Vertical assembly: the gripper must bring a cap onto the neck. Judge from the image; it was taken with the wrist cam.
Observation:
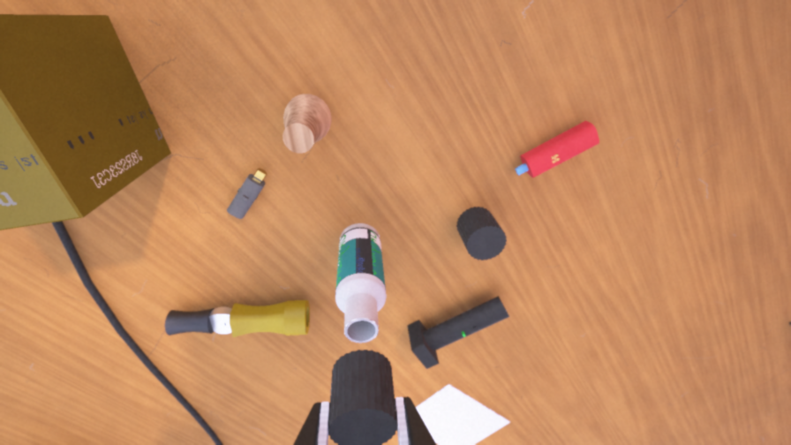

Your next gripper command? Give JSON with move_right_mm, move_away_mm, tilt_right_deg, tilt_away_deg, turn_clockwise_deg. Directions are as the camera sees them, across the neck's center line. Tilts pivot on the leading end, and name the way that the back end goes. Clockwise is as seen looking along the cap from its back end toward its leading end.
{"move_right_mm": 0.0, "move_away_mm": 0.0, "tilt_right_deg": 0, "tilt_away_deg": 0, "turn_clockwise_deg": 0}
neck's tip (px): (361, 331)
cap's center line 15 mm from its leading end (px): (362, 412)
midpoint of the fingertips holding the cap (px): (362, 402)
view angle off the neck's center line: 46 deg
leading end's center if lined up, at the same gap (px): (362, 370)
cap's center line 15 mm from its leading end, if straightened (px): (362, 412)
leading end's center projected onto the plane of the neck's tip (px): (361, 331)
